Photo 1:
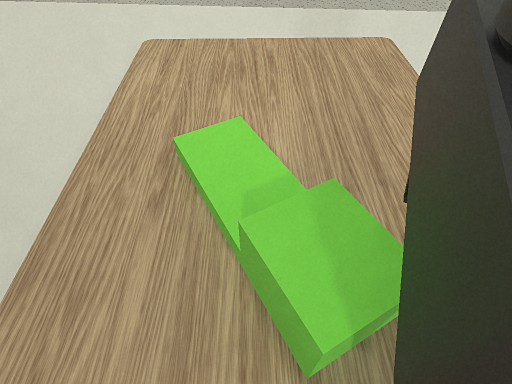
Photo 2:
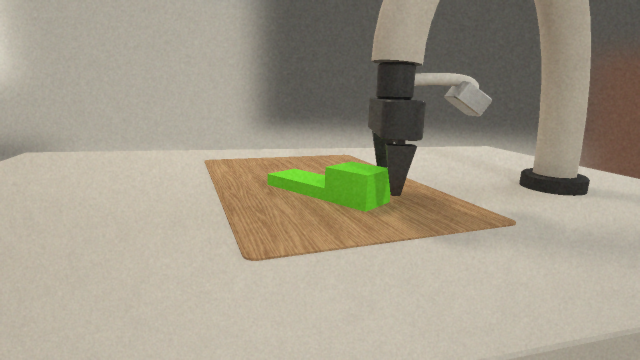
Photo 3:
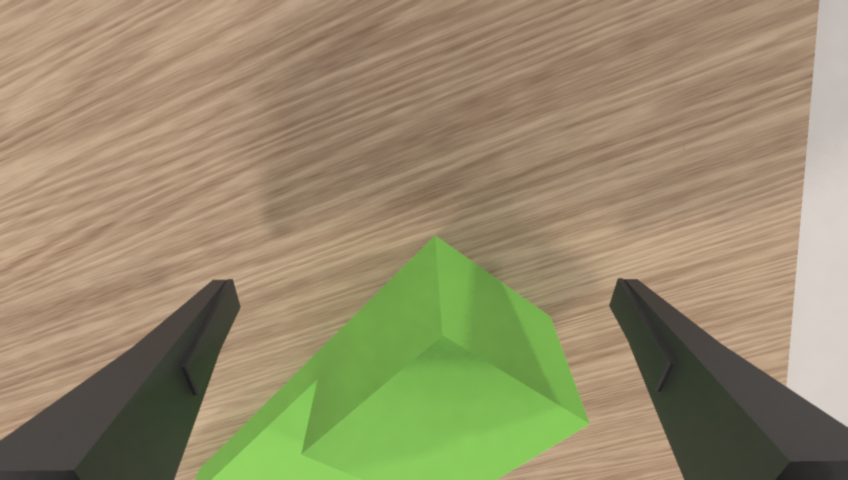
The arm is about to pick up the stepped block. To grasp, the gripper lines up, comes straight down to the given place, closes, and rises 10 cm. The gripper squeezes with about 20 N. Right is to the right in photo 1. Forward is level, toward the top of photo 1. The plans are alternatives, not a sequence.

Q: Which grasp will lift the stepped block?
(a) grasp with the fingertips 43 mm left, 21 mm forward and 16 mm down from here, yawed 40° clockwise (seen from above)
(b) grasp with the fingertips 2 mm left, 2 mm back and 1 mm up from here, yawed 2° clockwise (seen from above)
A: (a)
